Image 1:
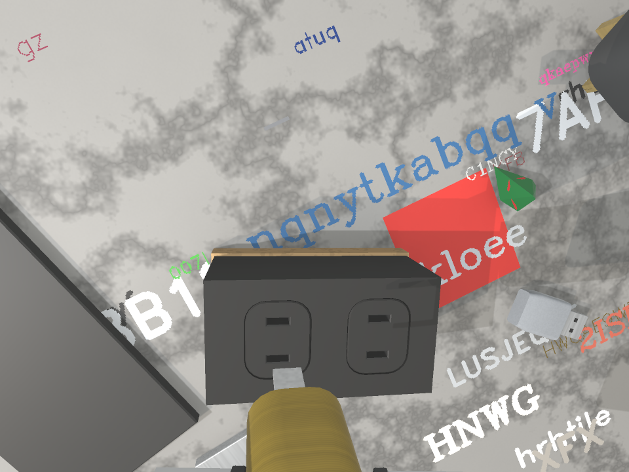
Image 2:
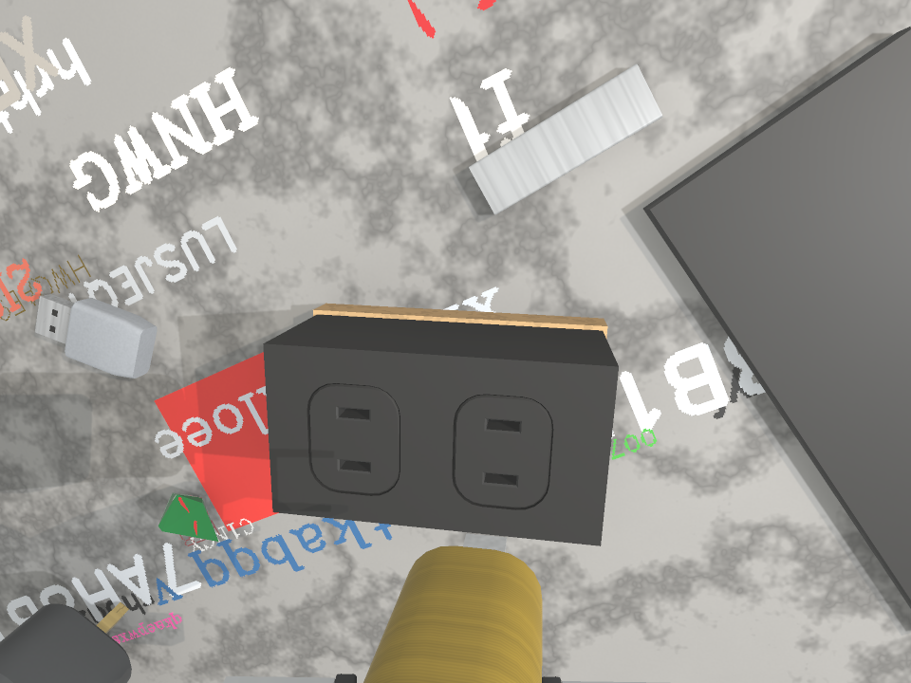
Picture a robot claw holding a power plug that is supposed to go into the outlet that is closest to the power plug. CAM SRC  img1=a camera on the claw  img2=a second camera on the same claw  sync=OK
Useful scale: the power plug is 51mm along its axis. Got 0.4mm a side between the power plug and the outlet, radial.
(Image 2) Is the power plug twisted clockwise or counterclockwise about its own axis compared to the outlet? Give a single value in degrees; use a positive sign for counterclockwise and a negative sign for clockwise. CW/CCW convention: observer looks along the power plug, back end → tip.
+0.8
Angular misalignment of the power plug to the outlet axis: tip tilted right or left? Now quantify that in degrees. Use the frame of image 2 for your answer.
1.0 deg right
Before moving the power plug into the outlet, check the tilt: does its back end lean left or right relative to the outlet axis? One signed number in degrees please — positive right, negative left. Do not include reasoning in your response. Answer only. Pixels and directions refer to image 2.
-1.0
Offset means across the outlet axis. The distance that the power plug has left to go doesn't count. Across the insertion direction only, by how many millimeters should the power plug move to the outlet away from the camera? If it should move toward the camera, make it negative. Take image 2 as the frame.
-3.8 mm
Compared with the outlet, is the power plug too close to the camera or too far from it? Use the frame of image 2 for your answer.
Too far
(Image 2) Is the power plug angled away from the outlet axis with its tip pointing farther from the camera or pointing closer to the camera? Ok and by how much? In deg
4.9 deg farther
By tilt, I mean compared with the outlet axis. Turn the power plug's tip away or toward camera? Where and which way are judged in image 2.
toward
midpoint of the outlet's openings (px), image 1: [278, 340]
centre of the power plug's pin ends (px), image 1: [286, 394]
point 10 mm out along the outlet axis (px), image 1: [279, 355]
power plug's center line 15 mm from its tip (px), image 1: [292, 443]
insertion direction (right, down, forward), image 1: [-0.14, -0.18, 0.97]
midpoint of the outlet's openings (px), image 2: [501, 453]
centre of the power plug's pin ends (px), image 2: [485, 576]
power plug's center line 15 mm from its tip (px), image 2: [473, 638]
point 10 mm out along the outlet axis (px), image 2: [498, 474]
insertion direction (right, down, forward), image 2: [0.14, -0.24, 0.96]
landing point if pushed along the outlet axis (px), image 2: [500, 469]
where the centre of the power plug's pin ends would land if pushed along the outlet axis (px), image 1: [278, 329]
